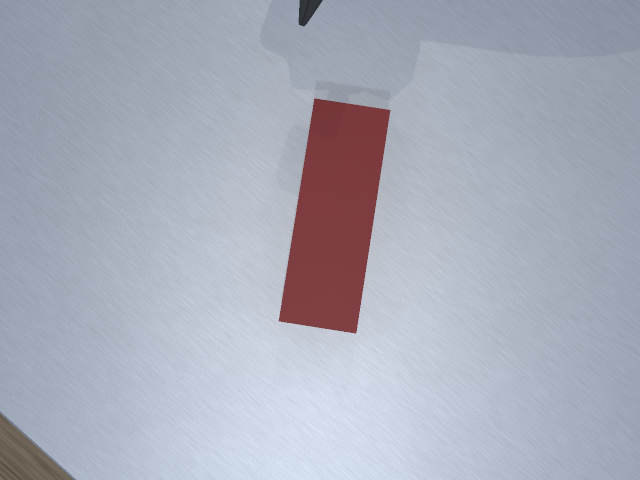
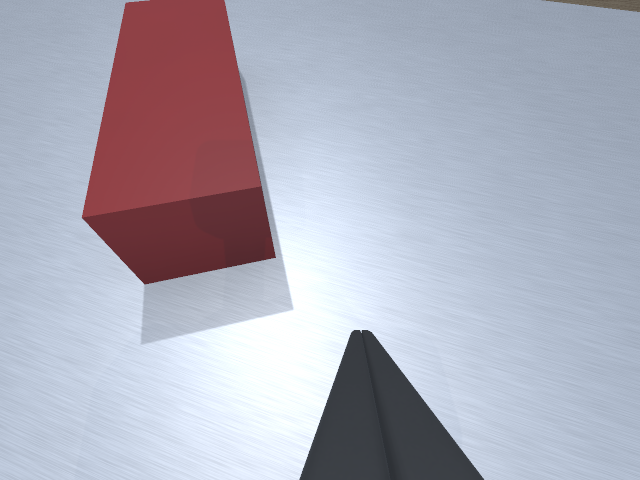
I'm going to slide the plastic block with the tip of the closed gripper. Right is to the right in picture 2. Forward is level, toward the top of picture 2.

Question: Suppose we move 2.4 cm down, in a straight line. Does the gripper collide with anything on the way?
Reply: No.
